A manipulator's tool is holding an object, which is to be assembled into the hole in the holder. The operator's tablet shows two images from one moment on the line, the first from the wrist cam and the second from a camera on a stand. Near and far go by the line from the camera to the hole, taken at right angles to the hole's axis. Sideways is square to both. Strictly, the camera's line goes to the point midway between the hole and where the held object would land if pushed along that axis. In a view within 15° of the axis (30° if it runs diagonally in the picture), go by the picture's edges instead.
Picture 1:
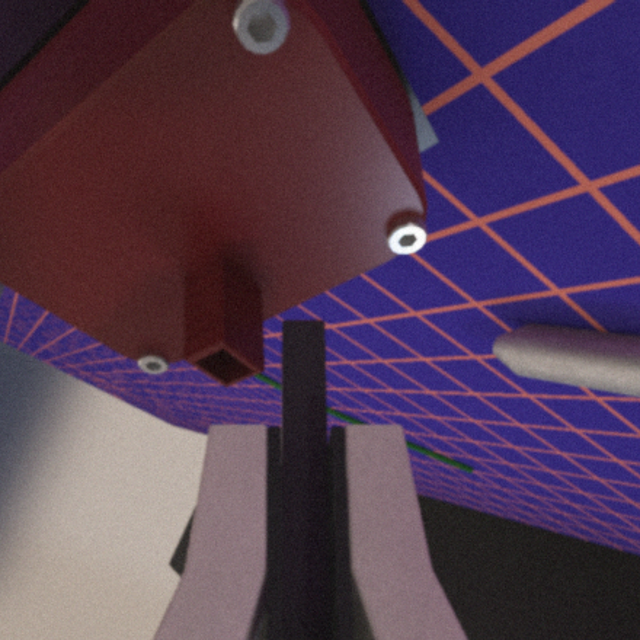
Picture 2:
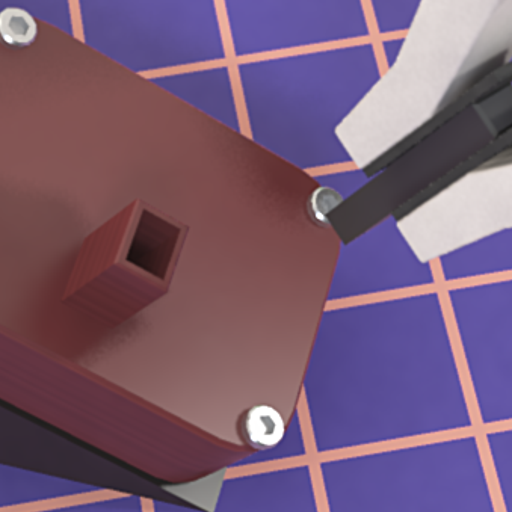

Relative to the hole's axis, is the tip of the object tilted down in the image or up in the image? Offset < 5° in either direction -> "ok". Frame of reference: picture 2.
ok
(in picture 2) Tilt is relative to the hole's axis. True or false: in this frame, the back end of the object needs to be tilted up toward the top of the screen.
False
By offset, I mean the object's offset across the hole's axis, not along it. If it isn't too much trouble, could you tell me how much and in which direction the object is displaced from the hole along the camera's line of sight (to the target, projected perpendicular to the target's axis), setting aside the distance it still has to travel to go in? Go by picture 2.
24.3 mm away from the camera
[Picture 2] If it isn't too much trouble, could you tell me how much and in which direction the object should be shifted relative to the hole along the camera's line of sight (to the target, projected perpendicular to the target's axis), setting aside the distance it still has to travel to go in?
24.3 mm toward the camera
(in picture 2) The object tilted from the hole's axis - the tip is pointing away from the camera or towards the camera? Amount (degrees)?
3° away
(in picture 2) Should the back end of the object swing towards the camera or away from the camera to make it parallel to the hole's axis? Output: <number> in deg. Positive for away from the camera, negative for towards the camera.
3
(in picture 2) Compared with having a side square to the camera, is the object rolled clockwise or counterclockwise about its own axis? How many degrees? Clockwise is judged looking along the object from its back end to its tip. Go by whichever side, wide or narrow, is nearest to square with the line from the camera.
3° clockwise
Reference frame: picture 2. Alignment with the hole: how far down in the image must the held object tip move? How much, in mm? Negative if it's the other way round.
-13.2
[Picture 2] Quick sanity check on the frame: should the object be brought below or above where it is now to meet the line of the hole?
Above
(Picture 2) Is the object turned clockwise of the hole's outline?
Yes.
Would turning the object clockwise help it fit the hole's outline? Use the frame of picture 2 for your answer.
No.
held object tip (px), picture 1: (302, 334)
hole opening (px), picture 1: (225, 367)
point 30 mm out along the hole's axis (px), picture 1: (227, 525)
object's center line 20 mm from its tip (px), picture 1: (303, 472)
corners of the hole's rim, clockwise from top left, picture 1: (193, 362), (223, 348), (255, 371), (226, 384)
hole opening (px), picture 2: (153, 244)
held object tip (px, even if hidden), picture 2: (351, 220)
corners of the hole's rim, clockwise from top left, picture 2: (143, 208), (181, 229), (163, 280), (125, 259)
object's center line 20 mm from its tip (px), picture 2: (419, 170)
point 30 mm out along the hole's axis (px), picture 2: (256, 171)
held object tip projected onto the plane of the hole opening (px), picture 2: (310, 245)
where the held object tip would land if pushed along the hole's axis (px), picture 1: (298, 265)
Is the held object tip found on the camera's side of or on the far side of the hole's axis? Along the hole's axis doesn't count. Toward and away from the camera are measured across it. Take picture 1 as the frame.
camera's side
